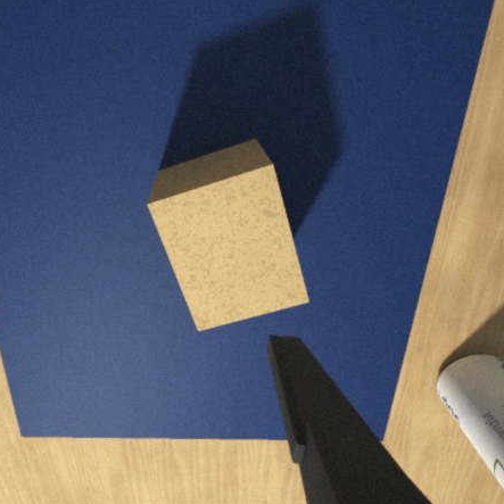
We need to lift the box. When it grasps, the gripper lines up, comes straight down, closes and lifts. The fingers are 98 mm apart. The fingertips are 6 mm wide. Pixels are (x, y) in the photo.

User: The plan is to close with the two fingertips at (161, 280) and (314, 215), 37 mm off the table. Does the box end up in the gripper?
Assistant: Yes
